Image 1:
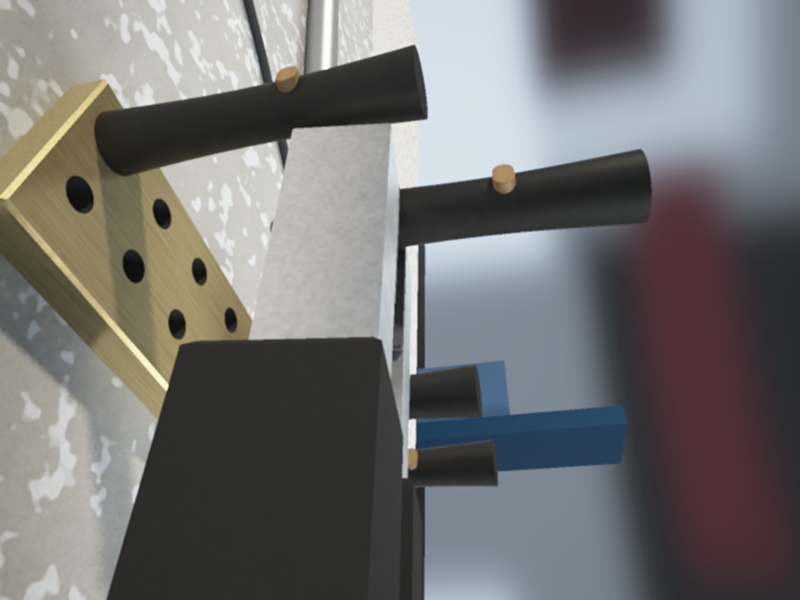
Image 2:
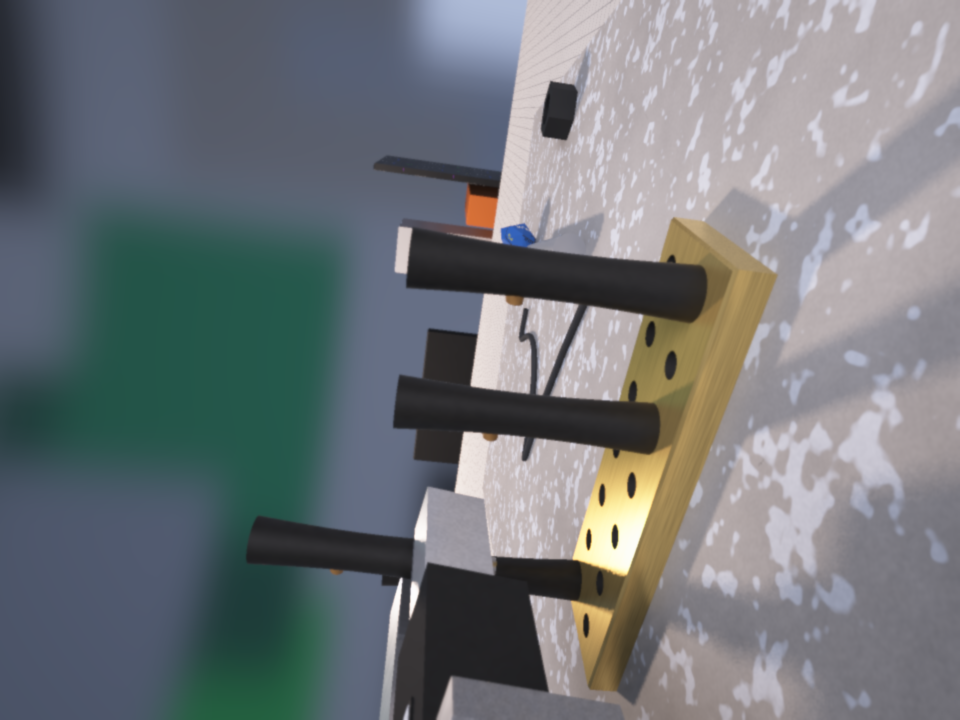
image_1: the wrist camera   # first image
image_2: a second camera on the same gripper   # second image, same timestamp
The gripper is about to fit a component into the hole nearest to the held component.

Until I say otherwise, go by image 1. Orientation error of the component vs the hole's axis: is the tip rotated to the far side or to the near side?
near side
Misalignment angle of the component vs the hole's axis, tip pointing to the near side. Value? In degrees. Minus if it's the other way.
1.8
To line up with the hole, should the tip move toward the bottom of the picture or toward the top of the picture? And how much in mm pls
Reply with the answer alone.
1.8 mm down
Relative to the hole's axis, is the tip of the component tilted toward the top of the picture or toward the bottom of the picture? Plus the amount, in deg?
1.4° up
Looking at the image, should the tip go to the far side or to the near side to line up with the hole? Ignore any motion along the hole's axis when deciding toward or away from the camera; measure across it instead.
near side
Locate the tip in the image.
[276, 234]
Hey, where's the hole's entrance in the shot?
[133, 266]
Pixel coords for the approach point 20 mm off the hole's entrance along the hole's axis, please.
[228, 251]
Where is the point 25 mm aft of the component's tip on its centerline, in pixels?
[407, 217]
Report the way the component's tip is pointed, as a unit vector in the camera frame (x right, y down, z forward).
[-0.98, 0.11, 0.16]
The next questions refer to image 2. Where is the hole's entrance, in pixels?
[599, 583]
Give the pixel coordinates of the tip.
[494, 568]
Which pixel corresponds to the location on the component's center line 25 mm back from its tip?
[403, 557]
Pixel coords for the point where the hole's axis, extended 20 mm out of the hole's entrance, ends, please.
[528, 577]
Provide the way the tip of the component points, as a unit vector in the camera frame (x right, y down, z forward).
[0.98, 0.15, 0.09]
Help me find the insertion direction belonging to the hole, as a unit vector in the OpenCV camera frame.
[0.99, 0.11, 0.09]
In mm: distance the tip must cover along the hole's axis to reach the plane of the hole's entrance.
29.3 mm
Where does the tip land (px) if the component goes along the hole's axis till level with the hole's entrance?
[597, 577]
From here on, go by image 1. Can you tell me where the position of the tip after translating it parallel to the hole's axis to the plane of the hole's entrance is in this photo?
[137, 256]
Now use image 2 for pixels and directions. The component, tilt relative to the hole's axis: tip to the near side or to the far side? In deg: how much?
1.1° to the far side
